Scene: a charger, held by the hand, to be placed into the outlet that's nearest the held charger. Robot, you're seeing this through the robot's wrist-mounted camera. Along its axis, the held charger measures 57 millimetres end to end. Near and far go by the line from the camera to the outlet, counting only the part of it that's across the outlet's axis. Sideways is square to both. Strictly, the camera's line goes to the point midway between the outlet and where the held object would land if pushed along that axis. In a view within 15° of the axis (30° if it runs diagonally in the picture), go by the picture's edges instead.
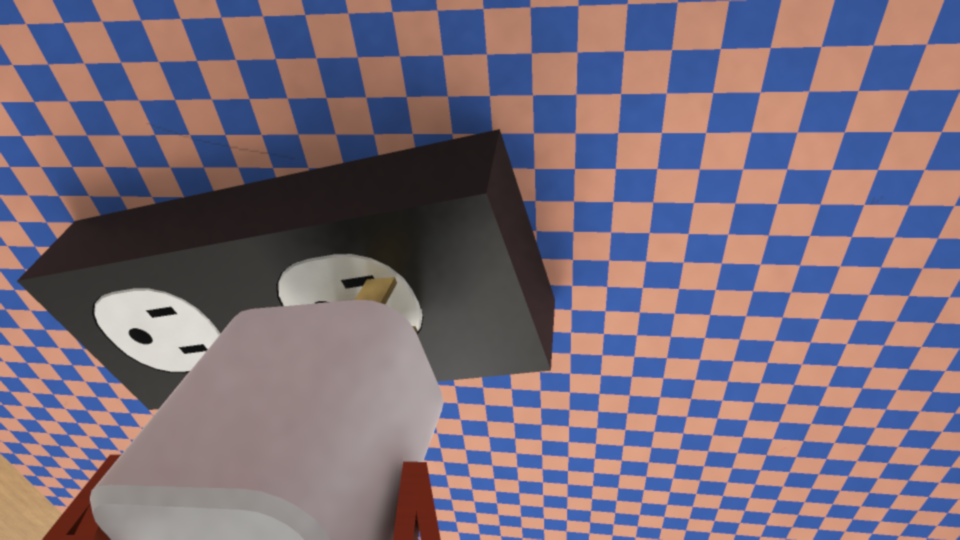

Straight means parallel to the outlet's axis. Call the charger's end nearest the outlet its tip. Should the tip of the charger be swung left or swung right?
It should be swung left.
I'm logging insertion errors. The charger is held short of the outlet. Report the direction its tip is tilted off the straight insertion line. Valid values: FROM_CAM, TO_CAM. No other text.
FROM_CAM
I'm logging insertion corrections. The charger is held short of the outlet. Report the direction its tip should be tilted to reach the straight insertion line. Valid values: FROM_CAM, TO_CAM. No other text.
TO_CAM
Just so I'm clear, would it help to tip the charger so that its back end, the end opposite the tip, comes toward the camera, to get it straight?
No
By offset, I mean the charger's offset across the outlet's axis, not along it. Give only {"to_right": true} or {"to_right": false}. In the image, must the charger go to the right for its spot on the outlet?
{"to_right": false}
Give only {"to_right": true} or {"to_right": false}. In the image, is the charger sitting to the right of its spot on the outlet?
{"to_right": true}
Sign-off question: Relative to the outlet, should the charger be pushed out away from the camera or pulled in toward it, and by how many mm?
Out away from the camera, 3.3 mm
